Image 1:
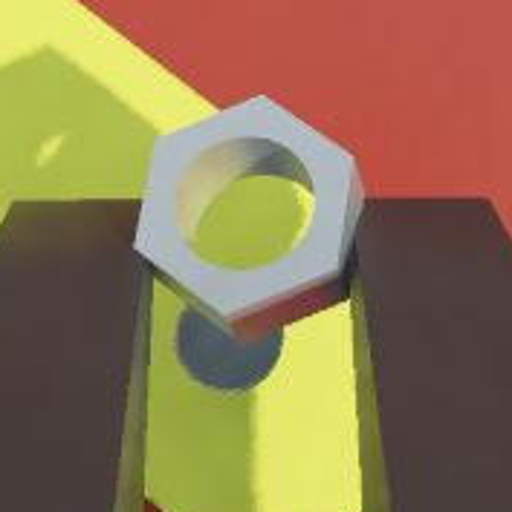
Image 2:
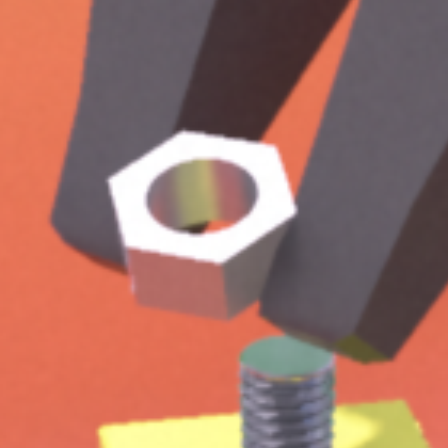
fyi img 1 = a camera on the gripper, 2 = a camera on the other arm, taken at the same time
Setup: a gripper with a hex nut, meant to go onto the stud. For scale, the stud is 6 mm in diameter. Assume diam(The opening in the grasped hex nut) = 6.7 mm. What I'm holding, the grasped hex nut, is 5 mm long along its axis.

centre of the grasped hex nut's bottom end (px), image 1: (261, 238)
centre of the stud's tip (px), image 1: (228, 337)
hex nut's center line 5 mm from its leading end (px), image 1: (244, 202)
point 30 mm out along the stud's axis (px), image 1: (218, 357)
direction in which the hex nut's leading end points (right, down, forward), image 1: [0.18, 0.42, 0.89]
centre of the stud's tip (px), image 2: (287, 354)
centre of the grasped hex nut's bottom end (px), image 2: (209, 260)
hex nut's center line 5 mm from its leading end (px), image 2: (202, 197)
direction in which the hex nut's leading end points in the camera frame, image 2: [0.07, 0.66, 0.75]
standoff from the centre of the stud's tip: 7 mm
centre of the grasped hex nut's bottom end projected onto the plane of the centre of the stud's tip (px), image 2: (211, 374)
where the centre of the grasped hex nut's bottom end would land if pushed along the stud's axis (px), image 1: (260, 242)
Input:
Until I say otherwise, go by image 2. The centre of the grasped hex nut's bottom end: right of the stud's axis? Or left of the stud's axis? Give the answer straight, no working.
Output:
left
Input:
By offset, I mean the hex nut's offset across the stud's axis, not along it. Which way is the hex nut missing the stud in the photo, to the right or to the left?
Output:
It's missing it to the left.
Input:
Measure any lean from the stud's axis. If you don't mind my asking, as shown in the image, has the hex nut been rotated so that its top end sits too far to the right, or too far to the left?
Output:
Its top end sits 4.4° too far to the left.
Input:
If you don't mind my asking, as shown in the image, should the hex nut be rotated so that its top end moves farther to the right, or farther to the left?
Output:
Its top end should move 4.4° farther to the right.
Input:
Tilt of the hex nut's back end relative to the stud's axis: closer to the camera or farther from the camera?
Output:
closer
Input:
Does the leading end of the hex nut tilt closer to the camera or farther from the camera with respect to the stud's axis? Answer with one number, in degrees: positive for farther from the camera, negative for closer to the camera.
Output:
19.6
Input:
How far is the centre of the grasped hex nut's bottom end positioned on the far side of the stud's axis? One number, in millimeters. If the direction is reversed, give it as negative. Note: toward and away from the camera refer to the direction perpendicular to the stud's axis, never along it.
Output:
-3
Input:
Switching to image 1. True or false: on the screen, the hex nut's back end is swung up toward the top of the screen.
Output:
True
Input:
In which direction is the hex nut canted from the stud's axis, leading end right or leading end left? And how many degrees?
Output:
9.4° right
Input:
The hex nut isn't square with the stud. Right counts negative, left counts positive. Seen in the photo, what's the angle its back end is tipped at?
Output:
9.4°
